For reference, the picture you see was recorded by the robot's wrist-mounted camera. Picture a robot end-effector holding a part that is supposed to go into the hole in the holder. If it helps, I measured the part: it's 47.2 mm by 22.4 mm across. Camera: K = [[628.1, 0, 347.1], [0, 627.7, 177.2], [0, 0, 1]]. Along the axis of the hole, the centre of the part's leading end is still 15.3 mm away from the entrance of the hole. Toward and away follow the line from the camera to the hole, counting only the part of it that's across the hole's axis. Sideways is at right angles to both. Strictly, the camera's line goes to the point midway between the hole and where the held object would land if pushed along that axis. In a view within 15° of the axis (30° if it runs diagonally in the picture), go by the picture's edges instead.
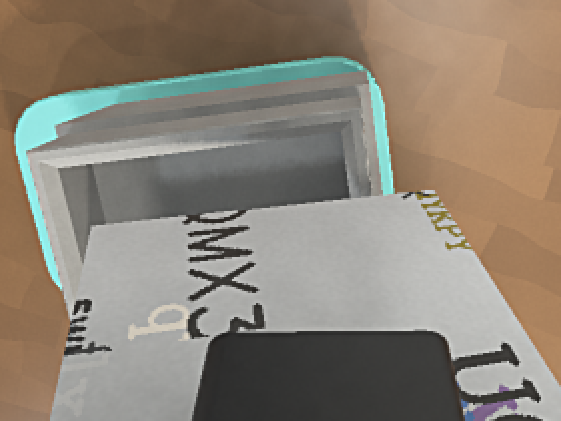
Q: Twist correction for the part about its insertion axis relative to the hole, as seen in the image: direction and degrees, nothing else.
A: counterclockwise 6.6°
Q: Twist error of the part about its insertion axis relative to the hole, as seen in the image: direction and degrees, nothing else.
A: clockwise 6.6°
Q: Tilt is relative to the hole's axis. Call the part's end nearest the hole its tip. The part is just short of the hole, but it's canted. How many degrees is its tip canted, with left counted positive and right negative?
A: +19.5°
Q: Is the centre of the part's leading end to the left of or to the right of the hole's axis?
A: right
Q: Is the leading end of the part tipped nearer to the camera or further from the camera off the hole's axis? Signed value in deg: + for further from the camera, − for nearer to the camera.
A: -8.8
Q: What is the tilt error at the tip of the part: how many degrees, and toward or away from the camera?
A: 8.8° toward the camera
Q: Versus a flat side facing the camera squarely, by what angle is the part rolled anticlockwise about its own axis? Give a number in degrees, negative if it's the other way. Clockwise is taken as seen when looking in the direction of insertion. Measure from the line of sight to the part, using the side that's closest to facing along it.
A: -6.0
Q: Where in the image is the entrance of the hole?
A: (208, 221)
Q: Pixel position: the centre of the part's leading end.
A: (274, 266)
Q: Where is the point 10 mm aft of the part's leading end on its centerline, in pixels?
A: (283, 312)
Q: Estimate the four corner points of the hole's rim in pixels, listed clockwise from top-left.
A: (52, 170), (341, 133), (359, 269), (85, 302)
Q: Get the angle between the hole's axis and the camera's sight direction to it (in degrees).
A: 22.3°
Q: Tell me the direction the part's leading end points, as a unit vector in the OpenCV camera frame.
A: [-0.22, -0.50, 0.84]
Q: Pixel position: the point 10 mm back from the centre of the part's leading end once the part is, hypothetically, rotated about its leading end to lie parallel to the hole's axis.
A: (265, 294)
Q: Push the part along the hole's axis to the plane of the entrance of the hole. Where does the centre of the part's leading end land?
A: (285, 232)
